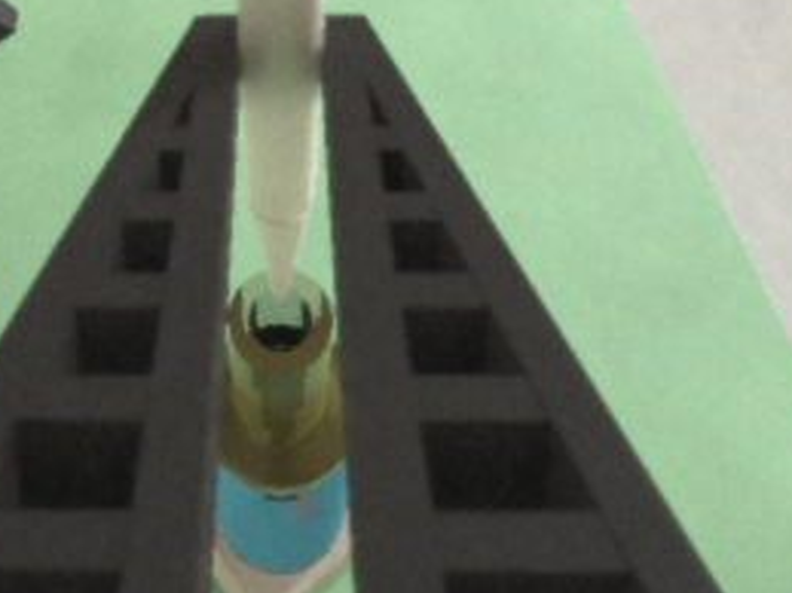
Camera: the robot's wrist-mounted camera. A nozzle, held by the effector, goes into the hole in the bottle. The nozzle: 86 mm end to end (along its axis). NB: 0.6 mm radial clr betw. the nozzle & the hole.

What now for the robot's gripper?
It's lined up and straight, so push it straight in.
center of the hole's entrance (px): (280, 319)
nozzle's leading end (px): (280, 296)
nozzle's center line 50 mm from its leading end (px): (280, 123)
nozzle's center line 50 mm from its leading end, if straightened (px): (279, 122)
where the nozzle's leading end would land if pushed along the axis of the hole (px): (280, 319)
